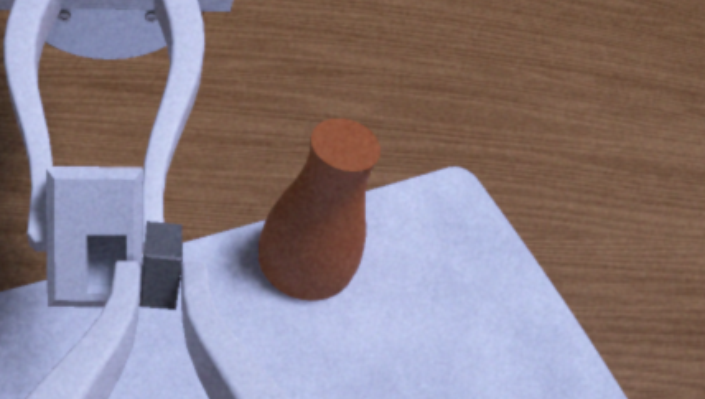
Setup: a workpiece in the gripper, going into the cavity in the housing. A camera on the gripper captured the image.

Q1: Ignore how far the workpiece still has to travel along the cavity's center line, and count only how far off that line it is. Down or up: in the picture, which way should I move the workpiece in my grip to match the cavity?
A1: down
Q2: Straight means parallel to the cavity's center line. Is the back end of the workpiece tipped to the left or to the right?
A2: left
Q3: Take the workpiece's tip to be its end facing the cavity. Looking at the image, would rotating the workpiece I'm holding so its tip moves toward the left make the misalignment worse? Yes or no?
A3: No
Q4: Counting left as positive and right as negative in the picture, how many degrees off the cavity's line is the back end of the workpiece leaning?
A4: 3°
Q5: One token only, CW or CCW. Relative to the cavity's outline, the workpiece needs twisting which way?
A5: CCW
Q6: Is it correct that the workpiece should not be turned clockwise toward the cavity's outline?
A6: Yes
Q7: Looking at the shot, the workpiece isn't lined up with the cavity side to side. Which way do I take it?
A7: Left
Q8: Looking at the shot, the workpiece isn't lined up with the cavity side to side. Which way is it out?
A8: Right
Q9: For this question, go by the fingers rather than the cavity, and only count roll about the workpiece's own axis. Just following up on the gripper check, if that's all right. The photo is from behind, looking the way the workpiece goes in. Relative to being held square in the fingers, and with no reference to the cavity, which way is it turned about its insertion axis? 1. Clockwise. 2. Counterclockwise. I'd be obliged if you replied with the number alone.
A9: 1
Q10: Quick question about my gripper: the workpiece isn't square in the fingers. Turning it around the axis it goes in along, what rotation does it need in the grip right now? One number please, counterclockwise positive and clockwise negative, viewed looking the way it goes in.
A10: 5°
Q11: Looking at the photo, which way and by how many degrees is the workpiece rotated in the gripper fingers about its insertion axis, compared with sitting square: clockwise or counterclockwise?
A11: clockwise, 5°
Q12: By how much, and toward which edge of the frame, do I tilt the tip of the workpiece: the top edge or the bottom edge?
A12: 17° toward the bottom edge
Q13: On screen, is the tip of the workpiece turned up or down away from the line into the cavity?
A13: up
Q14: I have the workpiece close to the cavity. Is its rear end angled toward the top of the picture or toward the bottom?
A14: Bottom
